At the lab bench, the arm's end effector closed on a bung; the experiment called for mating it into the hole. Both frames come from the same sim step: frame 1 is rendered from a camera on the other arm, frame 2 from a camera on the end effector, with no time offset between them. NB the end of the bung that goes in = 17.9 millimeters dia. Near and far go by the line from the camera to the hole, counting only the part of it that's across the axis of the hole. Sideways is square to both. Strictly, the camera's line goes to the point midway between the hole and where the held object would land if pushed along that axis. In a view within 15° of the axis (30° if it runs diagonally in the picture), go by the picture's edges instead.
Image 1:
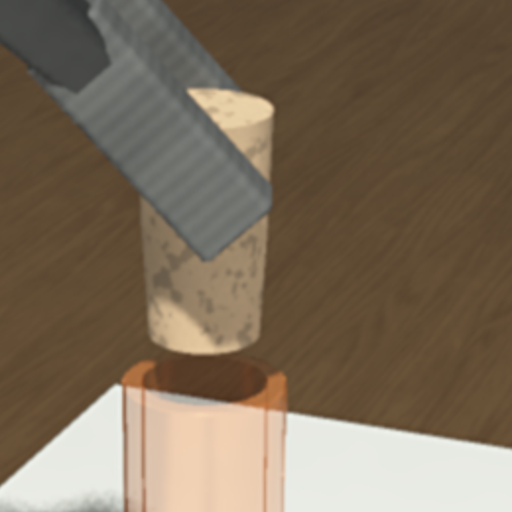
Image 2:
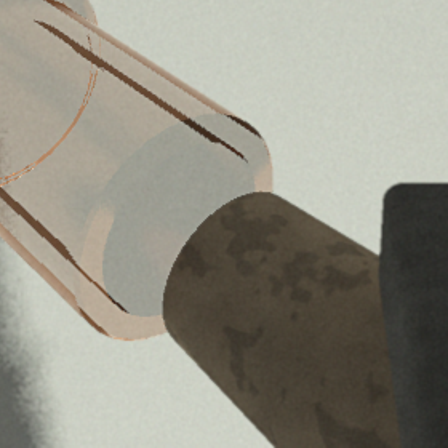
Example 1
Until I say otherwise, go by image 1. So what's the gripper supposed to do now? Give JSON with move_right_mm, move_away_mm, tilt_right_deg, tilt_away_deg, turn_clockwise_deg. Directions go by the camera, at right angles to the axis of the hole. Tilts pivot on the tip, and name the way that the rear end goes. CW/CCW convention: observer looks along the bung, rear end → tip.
{"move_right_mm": 0.1, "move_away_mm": 0.0, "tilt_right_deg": 0, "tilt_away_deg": 0, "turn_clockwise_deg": 0}
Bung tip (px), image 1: [204, 332]
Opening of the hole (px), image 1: [204, 380]
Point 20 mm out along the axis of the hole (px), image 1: [205, 250]
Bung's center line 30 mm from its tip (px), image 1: [204, 131]
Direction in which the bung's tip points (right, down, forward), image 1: [-0.02, 0.89, 0.46]
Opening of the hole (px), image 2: [182, 230]
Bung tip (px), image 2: [232, 270]
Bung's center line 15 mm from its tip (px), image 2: [348, 363]
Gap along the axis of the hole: 7.5 mm
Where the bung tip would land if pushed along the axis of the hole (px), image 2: [182, 230]
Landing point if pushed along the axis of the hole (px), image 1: [204, 380]
